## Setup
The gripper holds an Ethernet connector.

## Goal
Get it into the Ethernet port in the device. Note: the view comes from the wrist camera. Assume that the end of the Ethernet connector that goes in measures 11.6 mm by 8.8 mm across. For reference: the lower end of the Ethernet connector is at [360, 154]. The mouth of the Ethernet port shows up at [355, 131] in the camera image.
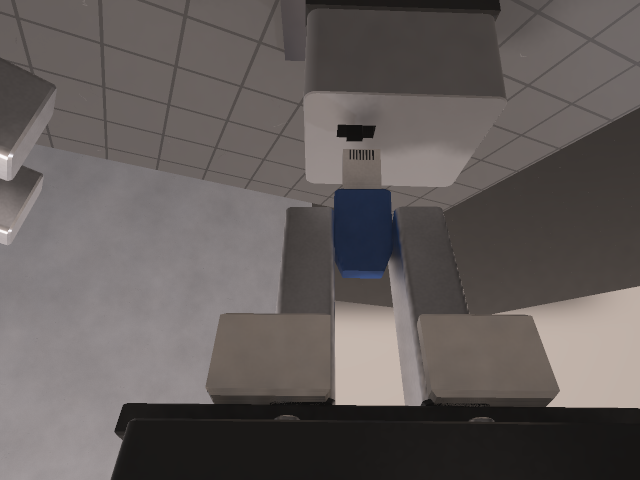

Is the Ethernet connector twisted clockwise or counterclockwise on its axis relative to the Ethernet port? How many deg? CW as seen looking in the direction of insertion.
counterclockwise, 2 degrees

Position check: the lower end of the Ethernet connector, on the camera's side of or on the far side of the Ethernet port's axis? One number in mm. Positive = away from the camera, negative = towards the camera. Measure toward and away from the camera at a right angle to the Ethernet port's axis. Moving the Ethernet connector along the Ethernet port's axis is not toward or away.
2.0

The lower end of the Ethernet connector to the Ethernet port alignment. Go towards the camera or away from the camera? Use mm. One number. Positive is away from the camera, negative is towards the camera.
-2.0

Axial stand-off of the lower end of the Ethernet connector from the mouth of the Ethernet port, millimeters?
7.1 mm

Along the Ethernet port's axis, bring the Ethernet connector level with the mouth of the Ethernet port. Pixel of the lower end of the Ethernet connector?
[360, 134]
